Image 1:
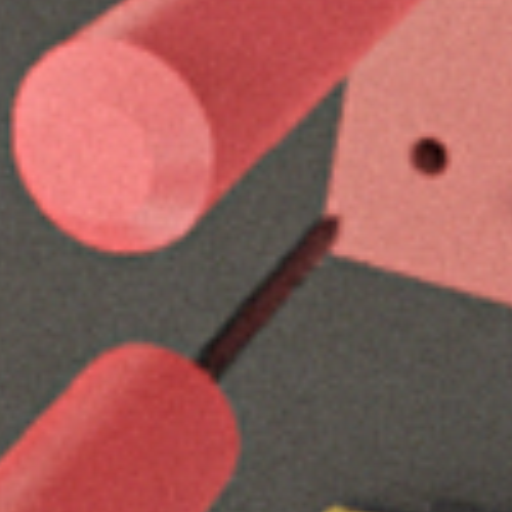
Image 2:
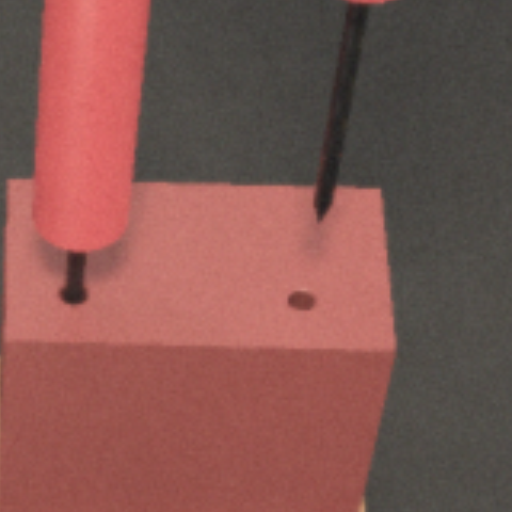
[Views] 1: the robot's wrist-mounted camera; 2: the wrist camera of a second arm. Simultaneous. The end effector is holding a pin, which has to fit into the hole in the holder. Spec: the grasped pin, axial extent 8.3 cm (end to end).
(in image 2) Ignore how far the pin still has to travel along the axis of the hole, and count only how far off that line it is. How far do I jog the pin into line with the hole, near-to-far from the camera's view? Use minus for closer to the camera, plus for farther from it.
+2 mm
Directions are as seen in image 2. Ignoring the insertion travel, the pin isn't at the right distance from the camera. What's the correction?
Move it farther from the camera.
